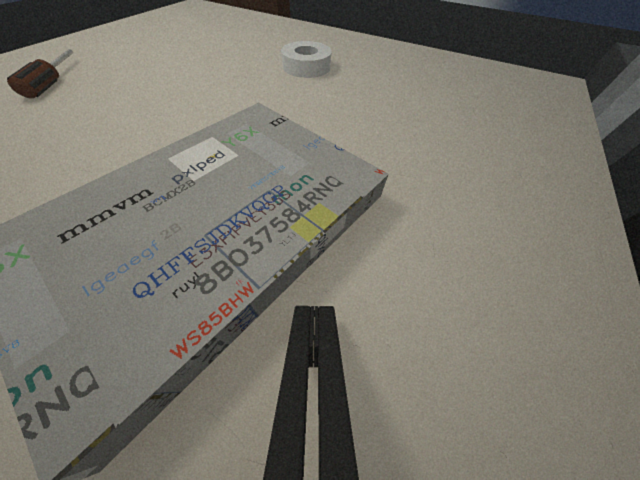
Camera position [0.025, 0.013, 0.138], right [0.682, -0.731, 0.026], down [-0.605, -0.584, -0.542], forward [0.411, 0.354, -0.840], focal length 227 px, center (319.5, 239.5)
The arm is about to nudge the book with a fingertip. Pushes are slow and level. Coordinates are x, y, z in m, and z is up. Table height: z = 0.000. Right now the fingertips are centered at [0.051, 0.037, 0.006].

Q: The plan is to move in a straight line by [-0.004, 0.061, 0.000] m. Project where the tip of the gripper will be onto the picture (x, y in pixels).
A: [243, 254]

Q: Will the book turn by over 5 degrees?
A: No.
